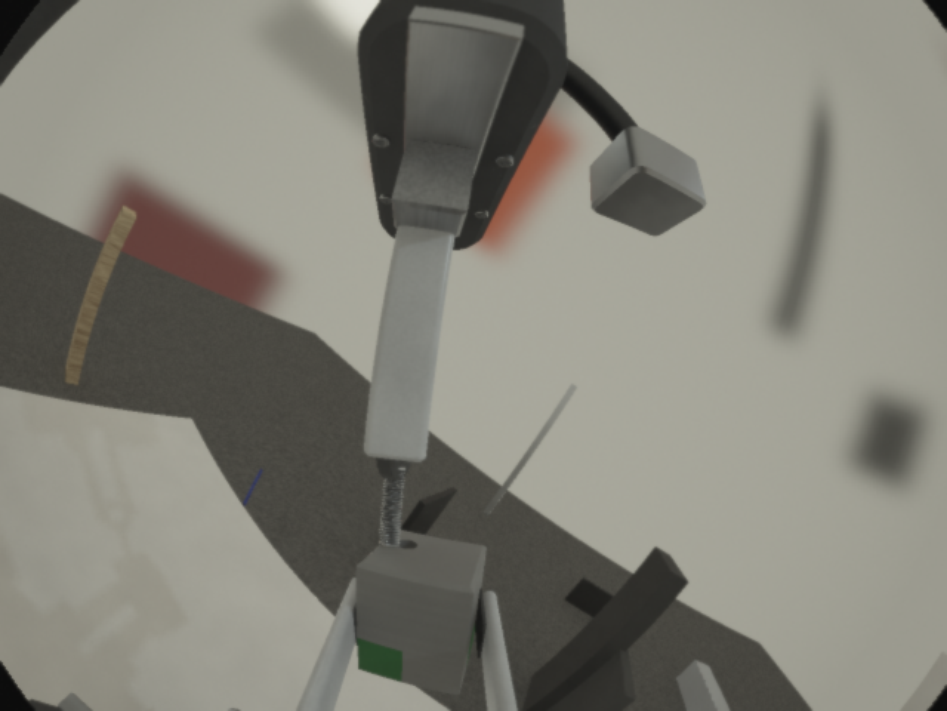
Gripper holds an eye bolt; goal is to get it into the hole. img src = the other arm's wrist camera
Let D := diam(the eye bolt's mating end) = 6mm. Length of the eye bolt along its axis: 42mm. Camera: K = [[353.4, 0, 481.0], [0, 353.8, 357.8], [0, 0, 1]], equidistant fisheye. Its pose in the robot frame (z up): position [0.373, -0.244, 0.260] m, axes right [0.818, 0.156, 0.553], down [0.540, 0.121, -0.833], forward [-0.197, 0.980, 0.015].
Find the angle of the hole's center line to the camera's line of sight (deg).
65
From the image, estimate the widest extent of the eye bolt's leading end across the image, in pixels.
21
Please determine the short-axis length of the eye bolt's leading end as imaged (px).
6
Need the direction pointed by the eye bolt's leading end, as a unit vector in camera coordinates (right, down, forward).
[-0.09, 0.97, -0.22]
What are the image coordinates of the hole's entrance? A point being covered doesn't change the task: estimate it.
[406, 544]
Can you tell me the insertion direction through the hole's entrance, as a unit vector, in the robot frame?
[0.46, 0.00, -0.89]
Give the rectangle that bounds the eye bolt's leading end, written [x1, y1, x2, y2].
[379, 540, 399, 547]
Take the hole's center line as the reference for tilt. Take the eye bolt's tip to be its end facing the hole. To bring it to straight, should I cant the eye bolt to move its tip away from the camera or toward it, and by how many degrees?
Tip away from the camera, 7°
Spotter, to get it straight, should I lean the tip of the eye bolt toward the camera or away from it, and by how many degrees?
Away from the camera, 7°
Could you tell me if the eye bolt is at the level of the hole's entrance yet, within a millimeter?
Yes
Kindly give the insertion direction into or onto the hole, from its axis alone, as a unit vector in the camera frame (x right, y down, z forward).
[-0.11, 0.99, -0.10]
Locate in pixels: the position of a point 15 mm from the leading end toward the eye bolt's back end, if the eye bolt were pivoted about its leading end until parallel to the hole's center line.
[392, 495]
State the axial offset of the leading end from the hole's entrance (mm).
0.5
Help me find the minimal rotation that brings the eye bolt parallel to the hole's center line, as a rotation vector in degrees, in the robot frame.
[6, 2, 3]
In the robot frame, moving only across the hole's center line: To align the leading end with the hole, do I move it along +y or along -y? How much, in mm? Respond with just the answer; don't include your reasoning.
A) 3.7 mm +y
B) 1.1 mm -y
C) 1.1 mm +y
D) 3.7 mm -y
A
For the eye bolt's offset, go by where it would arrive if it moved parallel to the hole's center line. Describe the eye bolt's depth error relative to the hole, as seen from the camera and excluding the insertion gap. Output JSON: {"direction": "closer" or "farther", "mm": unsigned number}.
{"direction": "closer", "mm": 2.1}
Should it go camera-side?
No.
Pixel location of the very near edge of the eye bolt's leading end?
[388, 547]
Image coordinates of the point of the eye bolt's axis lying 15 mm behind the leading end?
[392, 493]
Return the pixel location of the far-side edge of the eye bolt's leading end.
[389, 540]
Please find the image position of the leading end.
[389, 544]
